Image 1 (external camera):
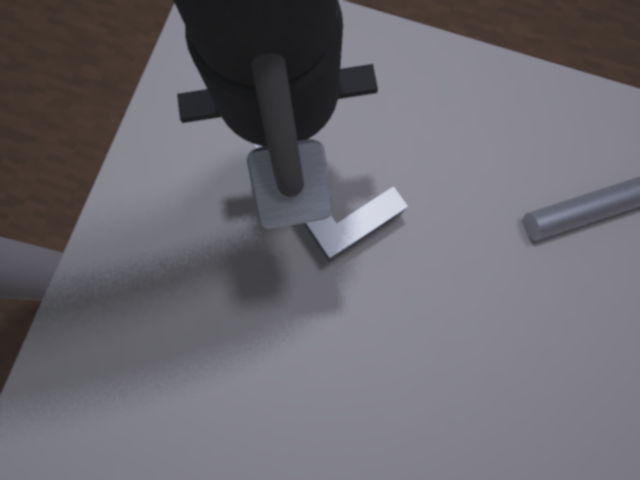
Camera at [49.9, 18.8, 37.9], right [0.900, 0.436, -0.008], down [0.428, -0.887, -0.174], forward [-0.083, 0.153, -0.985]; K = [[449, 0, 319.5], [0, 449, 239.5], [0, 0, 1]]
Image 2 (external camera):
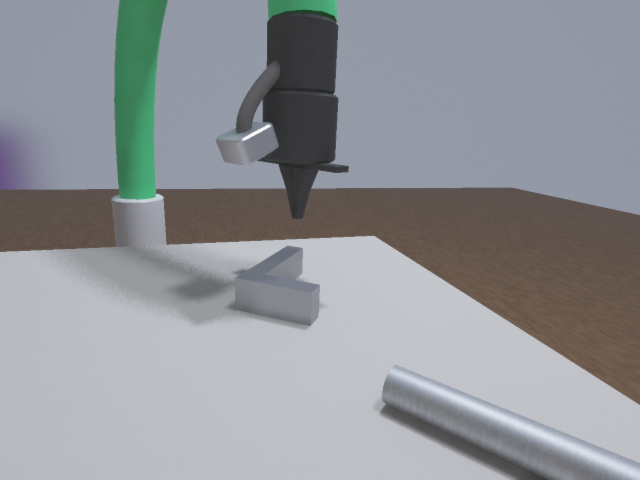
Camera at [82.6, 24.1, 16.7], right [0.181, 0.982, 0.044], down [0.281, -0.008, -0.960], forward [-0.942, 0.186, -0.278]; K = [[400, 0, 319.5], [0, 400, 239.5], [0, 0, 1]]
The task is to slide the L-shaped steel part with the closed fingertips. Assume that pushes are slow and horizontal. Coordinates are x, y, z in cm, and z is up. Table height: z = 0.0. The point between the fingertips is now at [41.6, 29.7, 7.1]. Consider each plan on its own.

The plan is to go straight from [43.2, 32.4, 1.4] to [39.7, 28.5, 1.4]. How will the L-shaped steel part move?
It slides, and turns counterclockwise by about 20° (seen from above).

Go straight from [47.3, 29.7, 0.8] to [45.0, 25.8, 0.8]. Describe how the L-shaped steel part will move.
It slides along with almost no turn.

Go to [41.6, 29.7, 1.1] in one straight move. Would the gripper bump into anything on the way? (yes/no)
yes

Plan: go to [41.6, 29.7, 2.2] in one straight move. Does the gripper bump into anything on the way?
Yes

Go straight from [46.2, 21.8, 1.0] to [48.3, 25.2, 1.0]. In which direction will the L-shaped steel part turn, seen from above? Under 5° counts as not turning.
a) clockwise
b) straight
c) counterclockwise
c

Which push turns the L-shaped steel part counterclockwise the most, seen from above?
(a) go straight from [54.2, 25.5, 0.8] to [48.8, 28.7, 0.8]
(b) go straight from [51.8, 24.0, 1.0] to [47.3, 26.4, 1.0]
(a)

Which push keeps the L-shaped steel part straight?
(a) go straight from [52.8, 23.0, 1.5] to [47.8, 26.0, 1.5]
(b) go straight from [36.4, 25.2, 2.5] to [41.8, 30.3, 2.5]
(a)

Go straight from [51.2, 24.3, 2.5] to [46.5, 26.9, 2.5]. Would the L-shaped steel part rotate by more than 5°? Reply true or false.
false

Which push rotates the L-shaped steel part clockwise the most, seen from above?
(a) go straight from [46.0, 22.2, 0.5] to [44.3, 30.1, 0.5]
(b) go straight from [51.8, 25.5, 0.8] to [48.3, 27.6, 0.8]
(a)

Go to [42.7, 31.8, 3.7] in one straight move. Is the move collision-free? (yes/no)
yes
